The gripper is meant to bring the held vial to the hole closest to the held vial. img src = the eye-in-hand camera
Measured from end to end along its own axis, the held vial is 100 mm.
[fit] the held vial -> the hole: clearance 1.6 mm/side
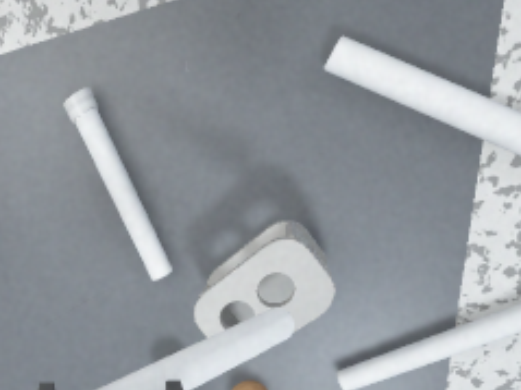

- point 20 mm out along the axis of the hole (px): (274, 304)

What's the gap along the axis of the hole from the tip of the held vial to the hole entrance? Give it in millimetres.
Hard to tell at this size: about 25 to 51 mm. A closer look would settle it.
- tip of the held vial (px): (279, 323)
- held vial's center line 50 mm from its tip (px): (188, 368)
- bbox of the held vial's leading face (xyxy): [266, 308, 294, 338]
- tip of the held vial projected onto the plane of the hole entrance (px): (281, 289)
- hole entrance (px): (275, 290)
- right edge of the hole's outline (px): (294, 290)
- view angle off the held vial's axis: 36.1°

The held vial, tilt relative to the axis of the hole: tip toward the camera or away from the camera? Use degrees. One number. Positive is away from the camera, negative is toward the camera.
-0.1

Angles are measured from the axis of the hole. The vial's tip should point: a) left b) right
a

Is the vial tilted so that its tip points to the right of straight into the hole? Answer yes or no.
yes
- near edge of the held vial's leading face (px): (280, 308)
